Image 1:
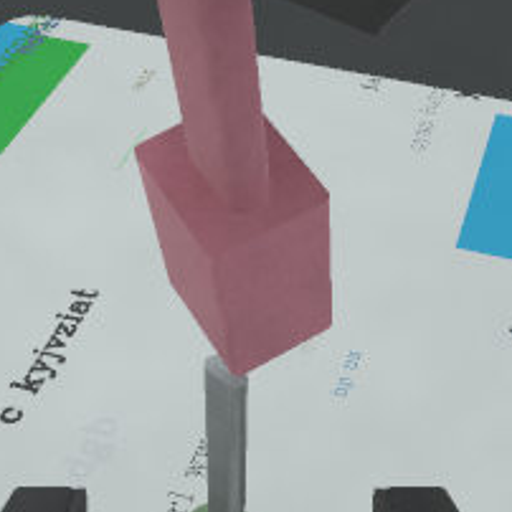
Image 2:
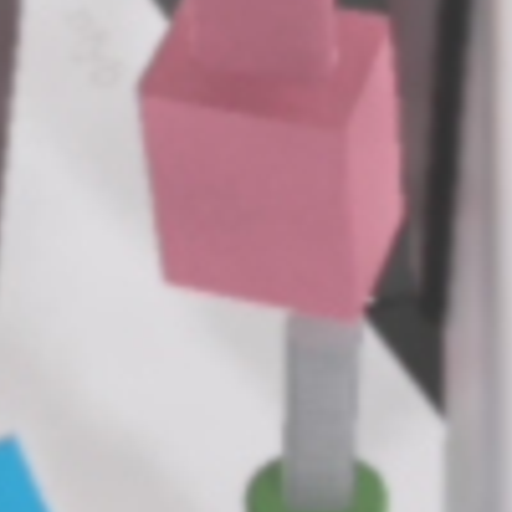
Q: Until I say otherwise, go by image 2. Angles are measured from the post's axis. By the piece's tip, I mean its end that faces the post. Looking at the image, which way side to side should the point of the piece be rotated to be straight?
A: Left

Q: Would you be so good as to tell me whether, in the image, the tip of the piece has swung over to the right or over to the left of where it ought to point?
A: It has swung 4° over to the right.

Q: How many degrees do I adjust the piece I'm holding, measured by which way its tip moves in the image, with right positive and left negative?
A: -4°

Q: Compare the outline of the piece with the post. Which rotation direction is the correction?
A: Counterclockwise

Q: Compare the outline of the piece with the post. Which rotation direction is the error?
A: Clockwise

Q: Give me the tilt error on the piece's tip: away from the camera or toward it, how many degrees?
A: Toward the camera, 13°

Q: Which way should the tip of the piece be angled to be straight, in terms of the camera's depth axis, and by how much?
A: Away from the camera, 13°

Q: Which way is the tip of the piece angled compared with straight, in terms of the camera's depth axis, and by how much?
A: Toward the camera, 13°

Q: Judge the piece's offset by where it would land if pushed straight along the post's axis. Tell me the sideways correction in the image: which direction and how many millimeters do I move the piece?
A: Right, 3 mm

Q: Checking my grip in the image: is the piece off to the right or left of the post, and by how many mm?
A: Left, 3 mm
